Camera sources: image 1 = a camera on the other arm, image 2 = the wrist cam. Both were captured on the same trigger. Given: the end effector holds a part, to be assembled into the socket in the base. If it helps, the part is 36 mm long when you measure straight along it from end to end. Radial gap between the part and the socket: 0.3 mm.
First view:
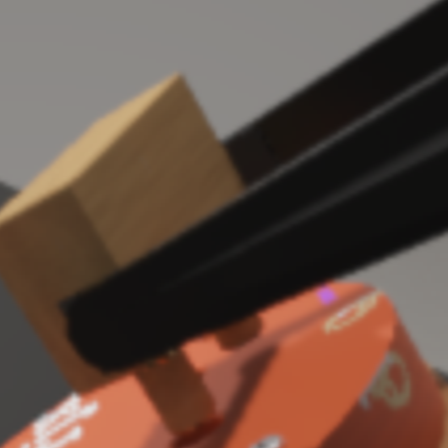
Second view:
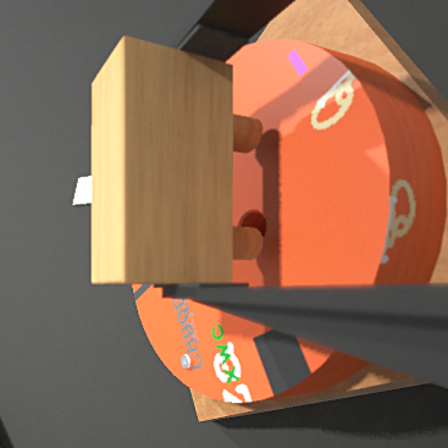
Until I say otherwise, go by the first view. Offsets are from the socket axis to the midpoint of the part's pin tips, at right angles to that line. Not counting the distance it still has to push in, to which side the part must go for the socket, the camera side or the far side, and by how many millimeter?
To the far side, 6.8 mm.

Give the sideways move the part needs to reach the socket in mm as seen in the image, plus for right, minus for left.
-6.0 mm
